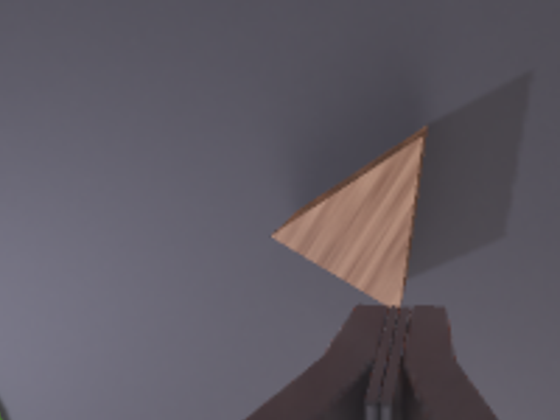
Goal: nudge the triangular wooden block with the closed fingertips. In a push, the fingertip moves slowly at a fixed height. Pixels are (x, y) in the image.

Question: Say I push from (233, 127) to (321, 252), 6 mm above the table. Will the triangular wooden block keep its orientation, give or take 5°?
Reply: No.
